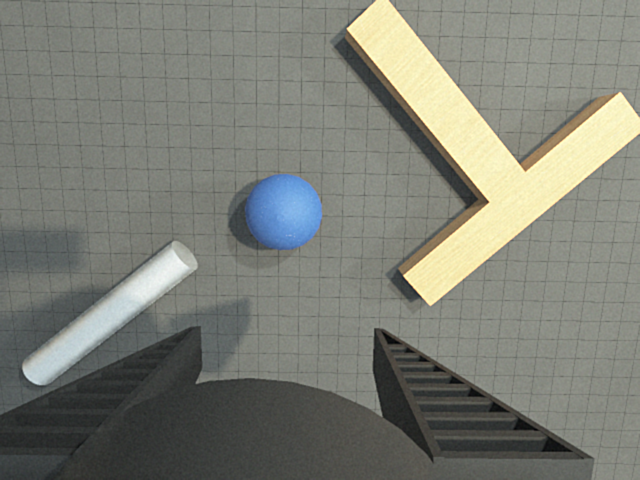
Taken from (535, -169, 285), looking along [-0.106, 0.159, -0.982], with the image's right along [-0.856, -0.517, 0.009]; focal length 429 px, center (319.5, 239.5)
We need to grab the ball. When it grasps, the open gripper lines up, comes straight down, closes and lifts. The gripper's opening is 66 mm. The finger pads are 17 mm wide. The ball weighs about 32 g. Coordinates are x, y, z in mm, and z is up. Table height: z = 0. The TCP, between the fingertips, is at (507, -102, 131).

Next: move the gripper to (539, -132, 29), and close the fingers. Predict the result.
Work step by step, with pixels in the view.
Open fingertips: (223, 206) and (334, 208)
Their height above the table: 29 mm
Way in: clear.
The fingers overlap it by 18 mm from their tips.
Width at the pads: 44 mm
Once gripped, the pads press on it about 10° from head-on.
Weight: about 32 g
Center of mass: (283, 212), 3 mm horizontally from the middle of where it's gripped
The pads can hold that.
Answer: It's held firmly, and lifts cleanly.

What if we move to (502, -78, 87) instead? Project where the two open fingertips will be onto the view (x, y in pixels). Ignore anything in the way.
(212, 352) and (345, 354)

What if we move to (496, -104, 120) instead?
(234, 344) and (394, 346)

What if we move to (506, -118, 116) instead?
(233, 301) and (392, 303)

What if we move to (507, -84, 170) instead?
(139, 451) and (359, 453)

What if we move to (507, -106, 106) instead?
(221, 314) and (371, 316)

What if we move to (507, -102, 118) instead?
(209, 334) and (369, 336)

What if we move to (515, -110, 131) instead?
(194, 320) and (368, 322)
